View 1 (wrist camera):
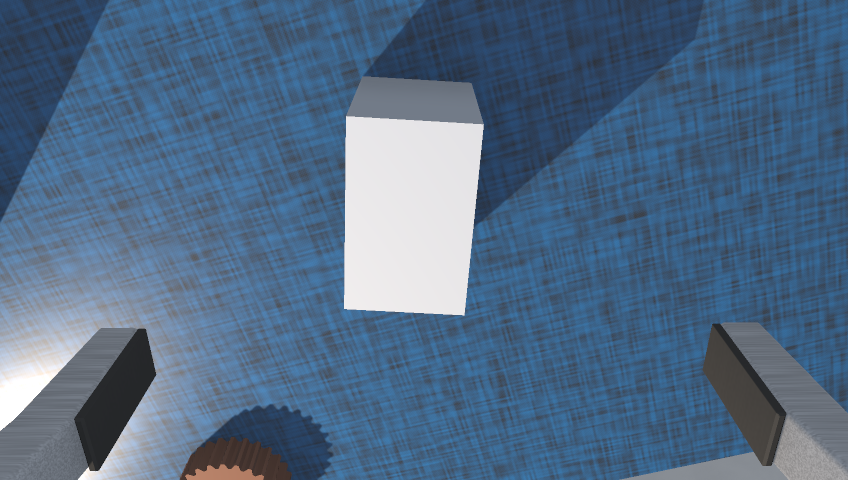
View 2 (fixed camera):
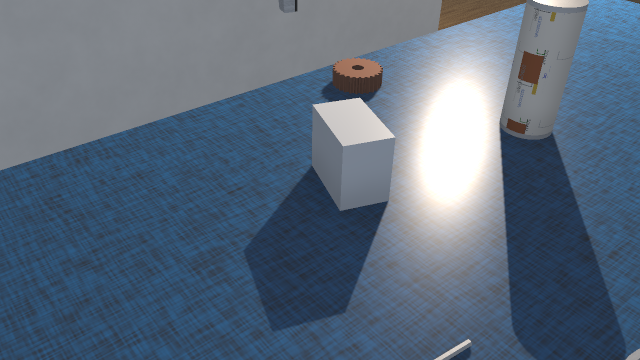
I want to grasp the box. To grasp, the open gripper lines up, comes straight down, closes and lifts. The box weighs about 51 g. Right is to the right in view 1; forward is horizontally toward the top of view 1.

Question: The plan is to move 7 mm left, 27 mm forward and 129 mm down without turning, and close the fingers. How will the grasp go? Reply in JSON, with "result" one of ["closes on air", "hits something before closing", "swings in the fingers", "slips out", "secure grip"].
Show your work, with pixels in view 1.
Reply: Open fingertips: (255, 70) and (555, 67)
Their height above the table: 40 mm
Way in: clear.
Between the pads: nothing. They close 5 mm to the side of it.
Answer: {"result": "closes on air"}

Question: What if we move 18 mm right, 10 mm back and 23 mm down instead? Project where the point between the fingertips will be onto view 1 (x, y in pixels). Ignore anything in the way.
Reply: (506, 327)

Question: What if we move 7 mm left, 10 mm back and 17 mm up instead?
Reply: (387, 453)

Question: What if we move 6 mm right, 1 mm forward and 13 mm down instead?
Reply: (457, 307)

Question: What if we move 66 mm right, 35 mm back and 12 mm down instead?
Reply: (717, 446)

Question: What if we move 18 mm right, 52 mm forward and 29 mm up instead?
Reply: (587, 113)
